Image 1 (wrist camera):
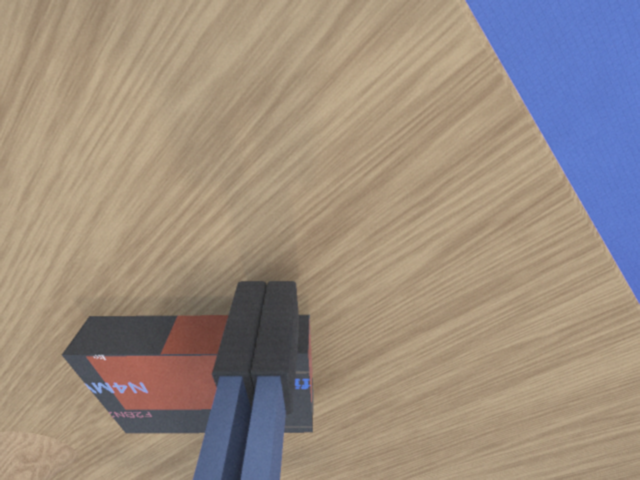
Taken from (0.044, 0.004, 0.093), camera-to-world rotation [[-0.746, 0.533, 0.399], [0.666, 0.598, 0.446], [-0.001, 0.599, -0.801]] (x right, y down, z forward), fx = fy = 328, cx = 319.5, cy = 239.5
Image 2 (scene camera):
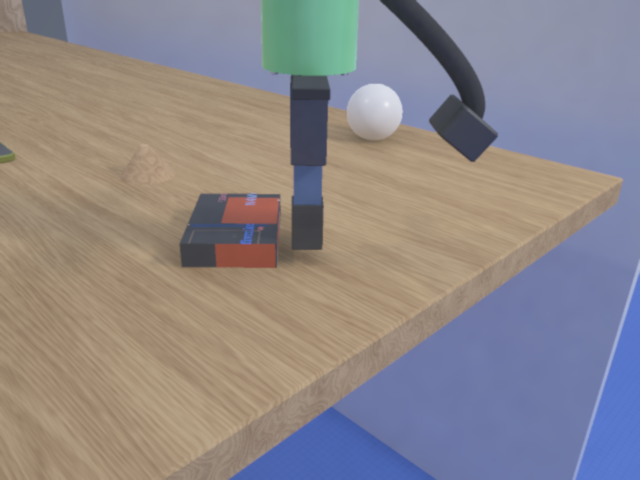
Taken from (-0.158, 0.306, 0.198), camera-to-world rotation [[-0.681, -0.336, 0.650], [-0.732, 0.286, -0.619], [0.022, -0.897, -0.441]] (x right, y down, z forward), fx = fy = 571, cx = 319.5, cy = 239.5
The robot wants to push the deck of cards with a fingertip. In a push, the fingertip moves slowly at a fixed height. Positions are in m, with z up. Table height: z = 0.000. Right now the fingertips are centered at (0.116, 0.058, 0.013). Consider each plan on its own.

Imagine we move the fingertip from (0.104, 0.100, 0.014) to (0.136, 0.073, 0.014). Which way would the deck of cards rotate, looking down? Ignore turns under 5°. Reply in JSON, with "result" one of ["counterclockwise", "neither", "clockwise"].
{"result": "counterclockwise"}

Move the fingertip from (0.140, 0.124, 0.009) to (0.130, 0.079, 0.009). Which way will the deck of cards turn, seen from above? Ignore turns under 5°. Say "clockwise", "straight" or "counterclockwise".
counterclockwise

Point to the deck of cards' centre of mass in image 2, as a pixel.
(235, 227)
